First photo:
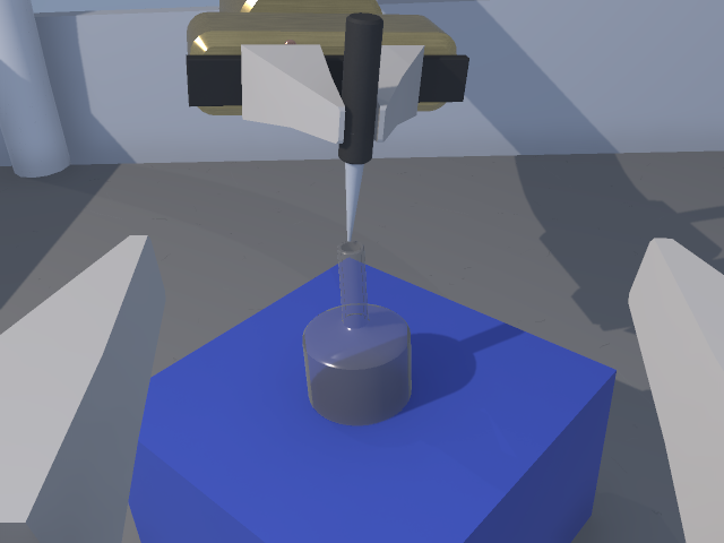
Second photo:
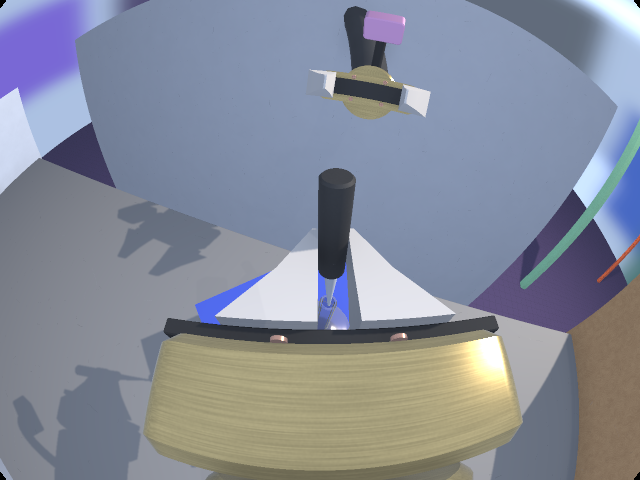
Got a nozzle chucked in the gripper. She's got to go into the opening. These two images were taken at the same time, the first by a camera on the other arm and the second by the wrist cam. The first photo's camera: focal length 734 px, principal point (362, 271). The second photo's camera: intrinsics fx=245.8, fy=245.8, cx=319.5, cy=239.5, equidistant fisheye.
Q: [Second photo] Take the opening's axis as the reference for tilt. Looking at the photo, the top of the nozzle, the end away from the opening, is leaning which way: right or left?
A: left

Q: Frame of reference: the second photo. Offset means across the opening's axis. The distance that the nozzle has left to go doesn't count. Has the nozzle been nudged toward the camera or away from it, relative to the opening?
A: Toward it

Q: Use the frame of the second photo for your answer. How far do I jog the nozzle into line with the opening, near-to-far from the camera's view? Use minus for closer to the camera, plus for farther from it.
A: +2.6 mm
